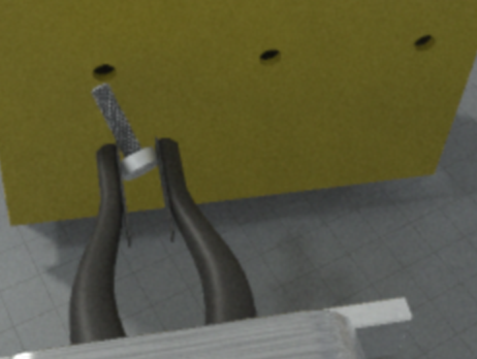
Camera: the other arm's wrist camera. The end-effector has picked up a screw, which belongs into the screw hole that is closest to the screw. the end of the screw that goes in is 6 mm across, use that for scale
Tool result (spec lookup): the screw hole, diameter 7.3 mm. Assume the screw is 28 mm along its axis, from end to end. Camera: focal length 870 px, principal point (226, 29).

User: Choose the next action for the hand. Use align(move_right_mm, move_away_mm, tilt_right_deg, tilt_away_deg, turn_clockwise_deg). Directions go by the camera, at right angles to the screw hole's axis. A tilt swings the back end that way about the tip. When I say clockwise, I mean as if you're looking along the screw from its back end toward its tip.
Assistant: align(1.9, 0.1, -19, -29, 0)
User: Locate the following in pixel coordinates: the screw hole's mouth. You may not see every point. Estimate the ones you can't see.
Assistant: (104, 73)
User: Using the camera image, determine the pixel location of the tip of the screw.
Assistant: (100, 88)
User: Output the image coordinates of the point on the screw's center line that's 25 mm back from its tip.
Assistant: (138, 163)
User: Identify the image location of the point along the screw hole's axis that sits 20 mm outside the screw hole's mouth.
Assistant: (111, 122)
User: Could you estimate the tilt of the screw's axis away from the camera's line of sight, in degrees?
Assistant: 76°
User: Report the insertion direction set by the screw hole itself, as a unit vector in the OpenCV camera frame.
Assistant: [-0.19, -0.67, 0.72]
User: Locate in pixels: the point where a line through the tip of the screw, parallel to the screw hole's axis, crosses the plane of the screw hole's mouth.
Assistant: (98, 73)
